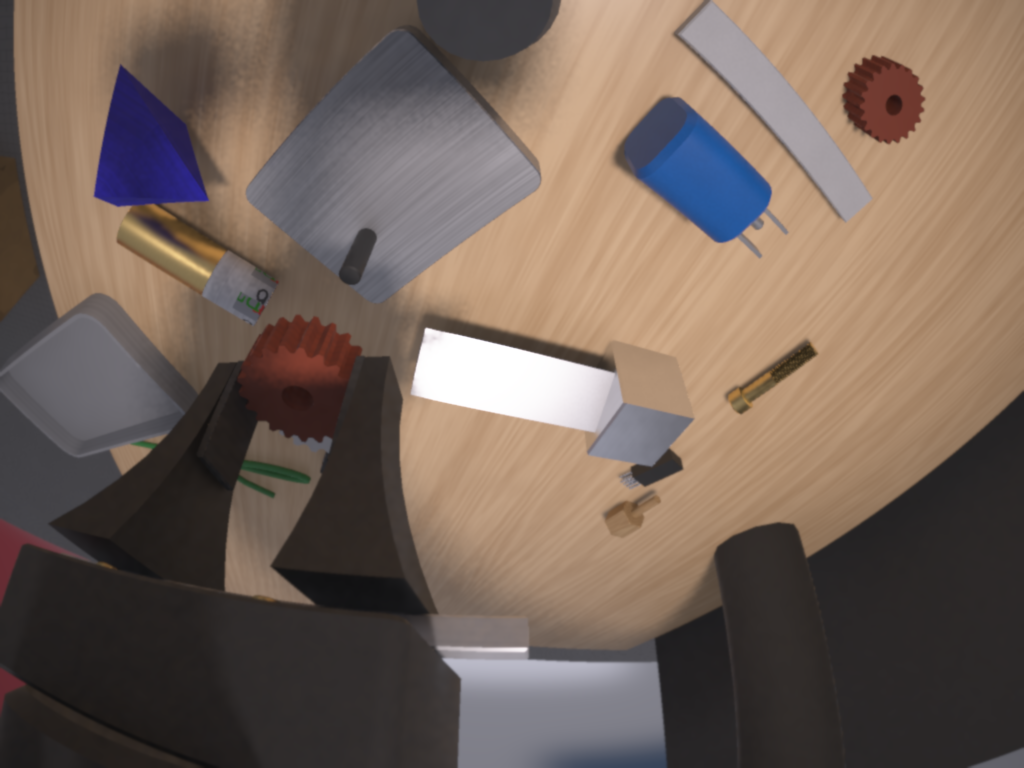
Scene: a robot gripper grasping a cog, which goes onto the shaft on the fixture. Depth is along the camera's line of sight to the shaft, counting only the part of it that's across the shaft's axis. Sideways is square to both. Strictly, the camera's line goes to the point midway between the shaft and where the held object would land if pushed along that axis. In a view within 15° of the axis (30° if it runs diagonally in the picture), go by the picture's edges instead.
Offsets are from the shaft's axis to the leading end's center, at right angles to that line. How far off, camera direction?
1.1 mm too close to the camera.
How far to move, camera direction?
1.1 mm away from the camera.
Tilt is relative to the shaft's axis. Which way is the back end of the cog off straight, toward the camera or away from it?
Toward the camera, by 6°.
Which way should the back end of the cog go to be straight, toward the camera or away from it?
Away from the camera, by 6°.
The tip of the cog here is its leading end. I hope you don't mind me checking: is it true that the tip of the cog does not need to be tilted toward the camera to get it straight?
No
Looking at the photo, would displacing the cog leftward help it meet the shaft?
No
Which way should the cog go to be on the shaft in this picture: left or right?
right
